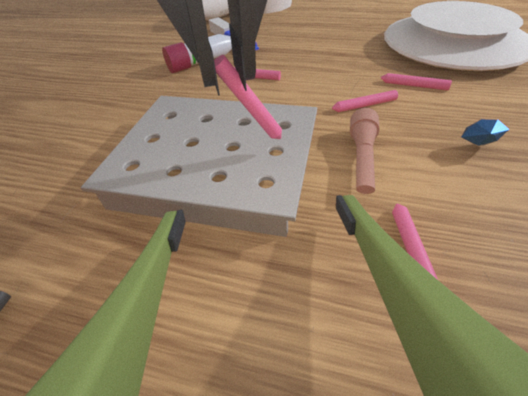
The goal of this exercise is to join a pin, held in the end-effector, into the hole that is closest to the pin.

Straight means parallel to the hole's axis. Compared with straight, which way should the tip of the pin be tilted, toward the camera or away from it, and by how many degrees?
Toward the camera, 7°
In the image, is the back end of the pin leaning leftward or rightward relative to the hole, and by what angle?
Leftward, 30°
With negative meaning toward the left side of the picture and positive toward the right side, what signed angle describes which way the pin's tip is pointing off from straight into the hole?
+30°
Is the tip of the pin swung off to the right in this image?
Yes.
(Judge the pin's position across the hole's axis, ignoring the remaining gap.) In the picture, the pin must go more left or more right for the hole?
More left
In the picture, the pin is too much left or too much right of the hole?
Too much right
